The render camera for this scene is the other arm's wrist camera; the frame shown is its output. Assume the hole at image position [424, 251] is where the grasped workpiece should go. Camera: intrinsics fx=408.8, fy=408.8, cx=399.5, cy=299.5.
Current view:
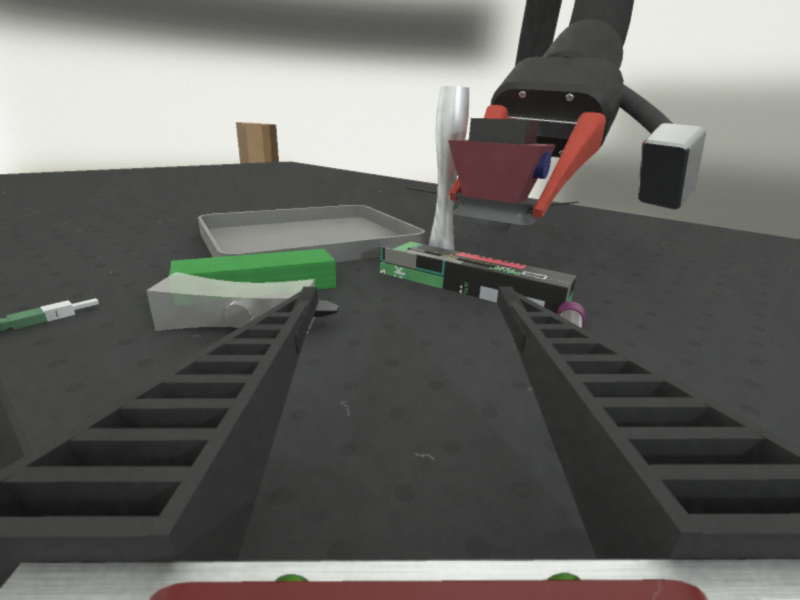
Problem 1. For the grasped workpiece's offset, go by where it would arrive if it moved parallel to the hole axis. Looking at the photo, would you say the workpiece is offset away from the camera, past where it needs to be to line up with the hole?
Yes

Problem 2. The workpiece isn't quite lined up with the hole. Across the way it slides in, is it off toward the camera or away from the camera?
away

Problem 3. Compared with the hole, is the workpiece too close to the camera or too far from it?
Too far

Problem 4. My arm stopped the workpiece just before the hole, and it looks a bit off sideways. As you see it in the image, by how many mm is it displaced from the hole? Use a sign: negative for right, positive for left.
-43.3 mm

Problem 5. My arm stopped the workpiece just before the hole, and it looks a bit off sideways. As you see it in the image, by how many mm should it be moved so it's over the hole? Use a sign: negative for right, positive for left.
+43.3 mm
